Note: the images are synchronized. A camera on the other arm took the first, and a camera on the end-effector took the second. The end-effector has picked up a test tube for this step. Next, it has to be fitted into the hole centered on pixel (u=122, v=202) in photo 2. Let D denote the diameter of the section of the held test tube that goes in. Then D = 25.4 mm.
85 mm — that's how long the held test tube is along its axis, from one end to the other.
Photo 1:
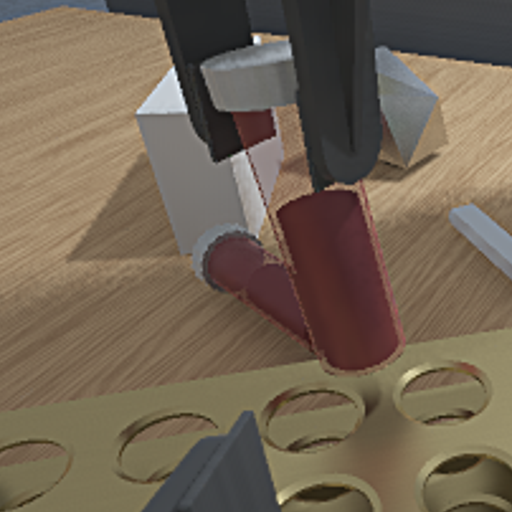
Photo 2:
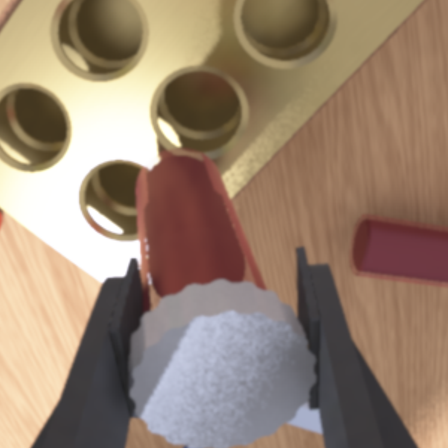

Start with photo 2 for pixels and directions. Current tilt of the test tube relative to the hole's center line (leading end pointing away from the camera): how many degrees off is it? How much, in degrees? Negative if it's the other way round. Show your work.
Leading end at [179, 187]
50 mm back along its center line: [199, 277]
If it were straight, that would be at [160, 279]
The difference has a component of 11.3 px towards the camera
At about 3.89 px/mm, that's 11.3 / 3.89 = 2.9 mm
Its back end leans asin(2.9 / 50) = 3° that way, so its leading end points away from the camera
Answer: 3
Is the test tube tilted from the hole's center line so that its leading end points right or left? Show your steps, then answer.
Leading end at [179, 187]
50 mm back along its center line: [199, 277]
If it were straight, that would be at [160, 279]
The difference has a component of 36.2 px right
At about 4.59 px/mm, that's 36.2 / 4.59 = 7.9 mm
Its back end leans asin(7.9 / 50) = 9° that way, so its leading end points left
Answer: left
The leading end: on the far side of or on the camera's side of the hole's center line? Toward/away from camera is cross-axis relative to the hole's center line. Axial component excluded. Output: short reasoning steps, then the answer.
Photo 2: leading end at [179, 187], hole at [122, 202]
Photo 1: leading end at [364, 354], hole at [443, 391]
Let g be the gap along the axis, d the offset away from photo 2's camera, and s the offset to the right in photo 2
s ≈ 15.5 mm
In photo 2 it looks -10.2 mm out along the axis: 0.45 g + 0.89 d - 0.08 s = -10.2
In photo 1 it looks 13.1 mm out along the axis: 0.75 g + 0.33 d + 0.58 s = 13.1
Solving: g = 12.7 mm, d = -16.5 mm
Answer: camera's side
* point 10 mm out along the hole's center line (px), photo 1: [441, 366]
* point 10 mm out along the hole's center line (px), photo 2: [116, 215]
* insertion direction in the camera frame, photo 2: [-0.01, -0.43, 0.90]
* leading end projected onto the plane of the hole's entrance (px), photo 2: [182, 171]
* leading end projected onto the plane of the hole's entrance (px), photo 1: [369, 387]
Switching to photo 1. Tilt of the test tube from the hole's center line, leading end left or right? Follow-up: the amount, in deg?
right, 7°
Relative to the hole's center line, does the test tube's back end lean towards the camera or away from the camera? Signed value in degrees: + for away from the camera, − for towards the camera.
7
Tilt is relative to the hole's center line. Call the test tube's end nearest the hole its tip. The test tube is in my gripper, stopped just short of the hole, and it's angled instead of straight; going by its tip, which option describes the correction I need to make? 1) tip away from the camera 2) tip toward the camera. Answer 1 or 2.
1
